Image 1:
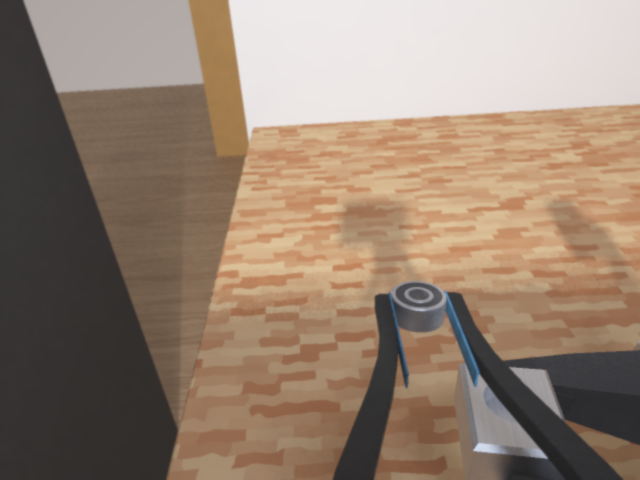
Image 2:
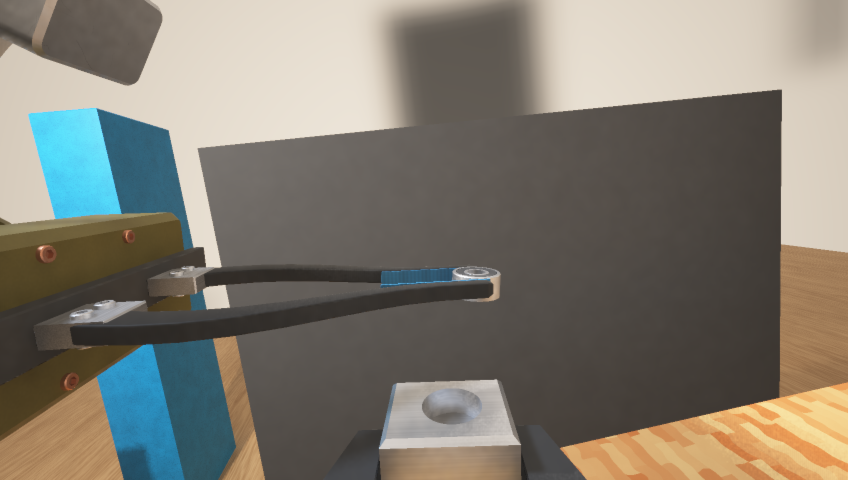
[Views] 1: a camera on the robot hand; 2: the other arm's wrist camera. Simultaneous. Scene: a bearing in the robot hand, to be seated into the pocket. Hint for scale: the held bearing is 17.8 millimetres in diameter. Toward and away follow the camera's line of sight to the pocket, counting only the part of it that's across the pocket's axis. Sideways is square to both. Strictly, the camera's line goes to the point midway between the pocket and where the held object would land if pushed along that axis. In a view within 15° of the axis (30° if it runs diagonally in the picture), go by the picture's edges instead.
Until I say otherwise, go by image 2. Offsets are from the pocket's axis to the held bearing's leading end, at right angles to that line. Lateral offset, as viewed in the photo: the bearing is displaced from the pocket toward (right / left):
Right
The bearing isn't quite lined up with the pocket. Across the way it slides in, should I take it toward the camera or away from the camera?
toward
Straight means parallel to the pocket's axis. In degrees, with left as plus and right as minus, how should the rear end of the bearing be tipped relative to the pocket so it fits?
+4°
